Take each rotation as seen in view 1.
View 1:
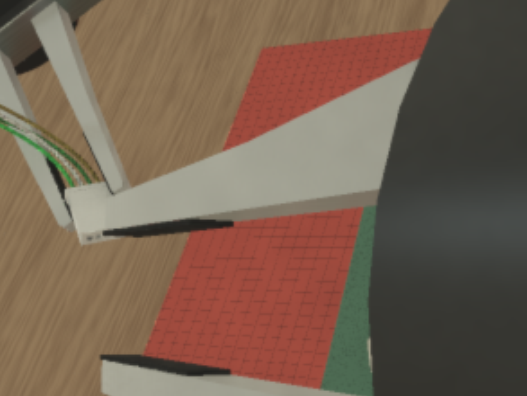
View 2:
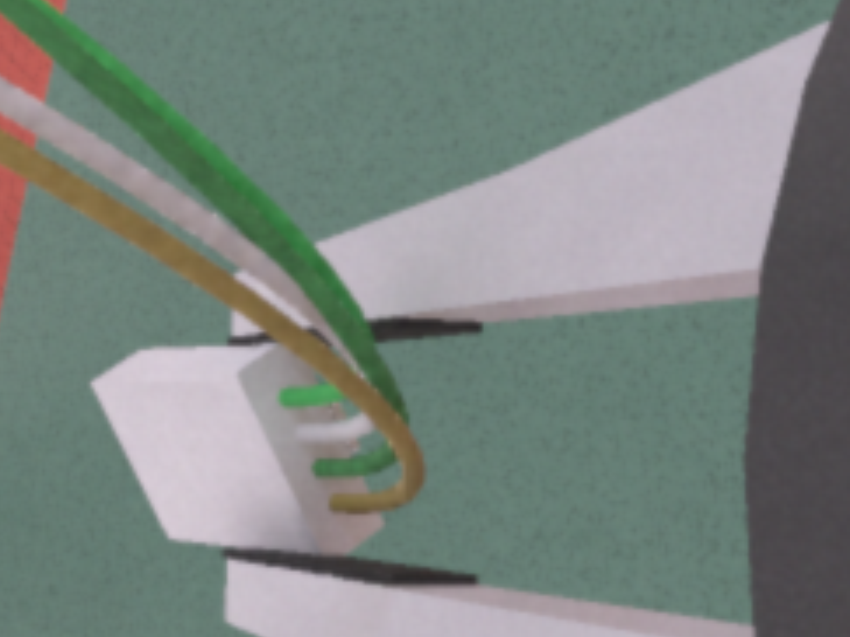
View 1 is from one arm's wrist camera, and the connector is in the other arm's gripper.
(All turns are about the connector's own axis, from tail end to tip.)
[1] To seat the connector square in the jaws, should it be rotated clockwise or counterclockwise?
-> Counterclockwise
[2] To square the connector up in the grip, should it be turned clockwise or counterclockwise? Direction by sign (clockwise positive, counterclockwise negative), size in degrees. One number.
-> -32
